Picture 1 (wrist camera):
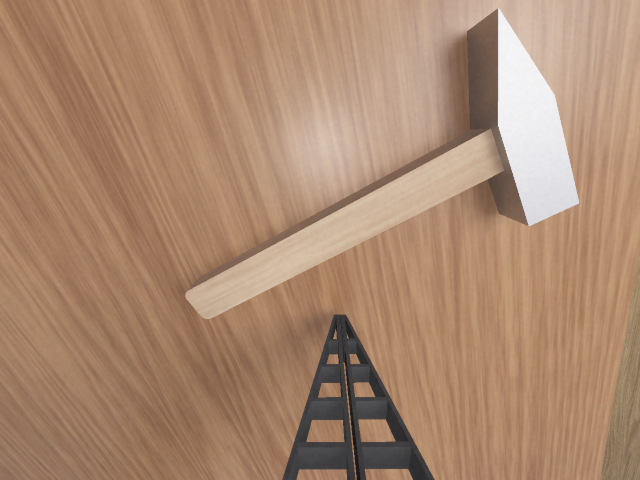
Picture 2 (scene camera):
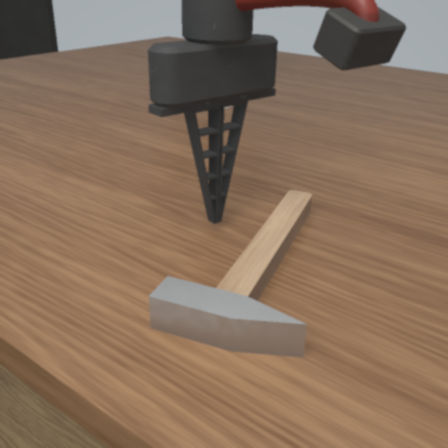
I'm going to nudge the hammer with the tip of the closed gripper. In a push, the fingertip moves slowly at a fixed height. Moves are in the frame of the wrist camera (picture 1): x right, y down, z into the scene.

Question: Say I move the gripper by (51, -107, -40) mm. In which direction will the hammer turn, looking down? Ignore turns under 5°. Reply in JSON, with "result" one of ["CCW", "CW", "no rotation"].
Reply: {"result": "CW"}

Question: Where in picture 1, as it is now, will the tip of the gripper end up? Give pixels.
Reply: (451, 122)

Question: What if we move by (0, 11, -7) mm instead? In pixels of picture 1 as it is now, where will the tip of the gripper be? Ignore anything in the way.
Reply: (340, 342)

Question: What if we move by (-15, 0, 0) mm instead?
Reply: (315, 319)

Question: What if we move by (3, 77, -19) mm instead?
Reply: (347, 468)

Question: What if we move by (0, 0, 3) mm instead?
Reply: (339, 318)
